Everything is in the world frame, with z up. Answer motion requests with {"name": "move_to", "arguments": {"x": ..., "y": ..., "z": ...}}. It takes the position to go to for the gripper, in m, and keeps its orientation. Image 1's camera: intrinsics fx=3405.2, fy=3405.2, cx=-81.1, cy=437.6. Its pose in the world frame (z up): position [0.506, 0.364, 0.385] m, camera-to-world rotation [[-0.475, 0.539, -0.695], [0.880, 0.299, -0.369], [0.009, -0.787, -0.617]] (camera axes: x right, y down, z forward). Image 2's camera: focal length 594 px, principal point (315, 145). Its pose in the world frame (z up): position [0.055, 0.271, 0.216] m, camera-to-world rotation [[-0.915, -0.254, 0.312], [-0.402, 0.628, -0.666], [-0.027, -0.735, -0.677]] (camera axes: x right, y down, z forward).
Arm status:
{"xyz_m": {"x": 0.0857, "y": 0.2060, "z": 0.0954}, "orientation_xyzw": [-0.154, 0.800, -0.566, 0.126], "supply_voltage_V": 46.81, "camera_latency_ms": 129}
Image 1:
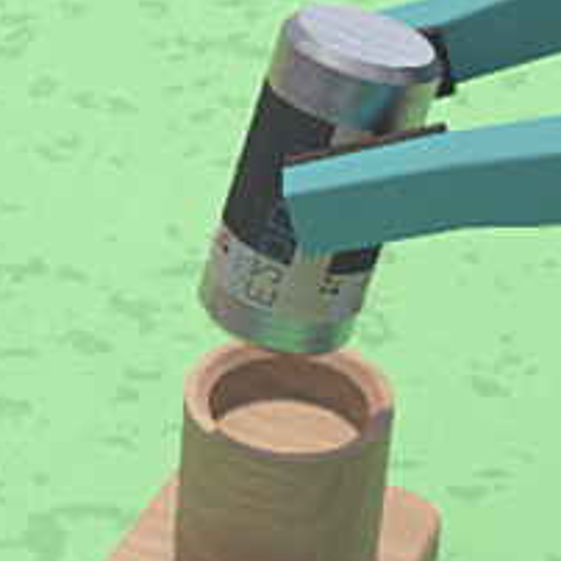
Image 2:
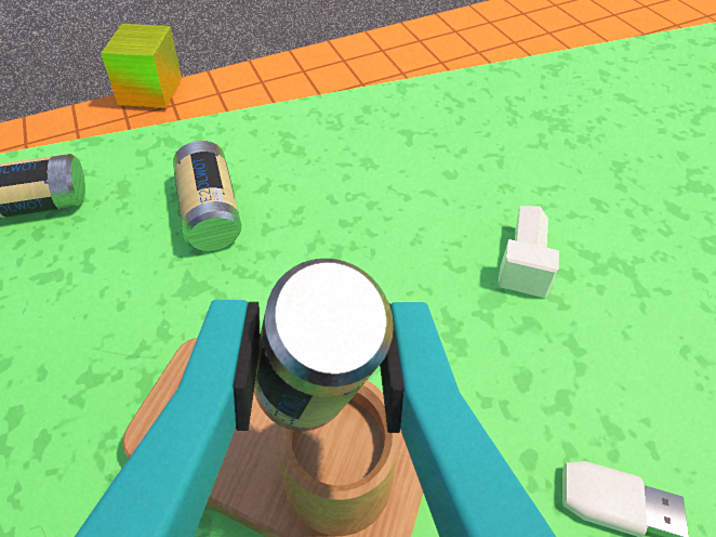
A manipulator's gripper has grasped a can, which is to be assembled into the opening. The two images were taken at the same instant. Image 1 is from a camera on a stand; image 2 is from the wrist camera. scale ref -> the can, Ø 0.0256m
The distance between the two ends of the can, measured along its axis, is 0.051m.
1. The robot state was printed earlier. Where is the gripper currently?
{"x": 0.0857, "y": 0.2060, "z": 0.0954}
